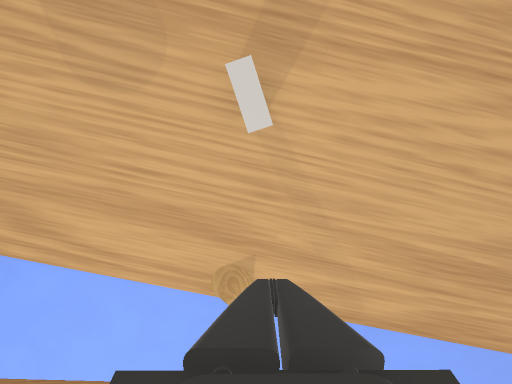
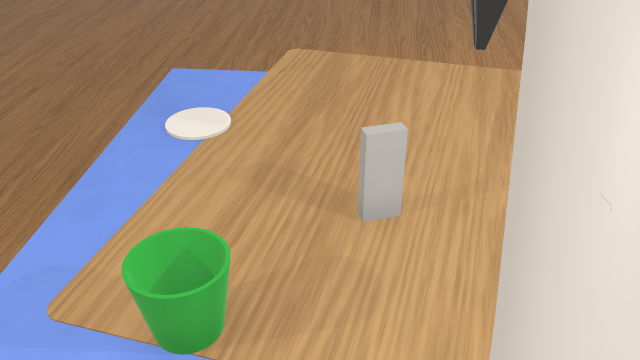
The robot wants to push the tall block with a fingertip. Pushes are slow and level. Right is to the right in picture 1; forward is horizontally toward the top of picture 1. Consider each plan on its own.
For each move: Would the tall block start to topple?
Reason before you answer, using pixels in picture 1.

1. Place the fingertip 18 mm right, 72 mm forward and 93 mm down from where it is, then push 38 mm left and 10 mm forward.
Center of mass: [249, 93]
Path: [293, 106] to [232, 90]
The push is 86 mm up, and the edge of the base is 9 mm past the center of mass.
Tipping takes table friction over about 0.1, and most tables have more.
Answer: Yes.

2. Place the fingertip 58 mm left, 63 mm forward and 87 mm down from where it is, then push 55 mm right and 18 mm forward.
Center of mass: [249, 93]
Path: [171, 122] to [261, 91]
The push is 92 mm up, and the edge of the base is 8 mm past the center of mass.
Tipping takes table friction over about 0.1, and most tables have more.
Answer: Yes.
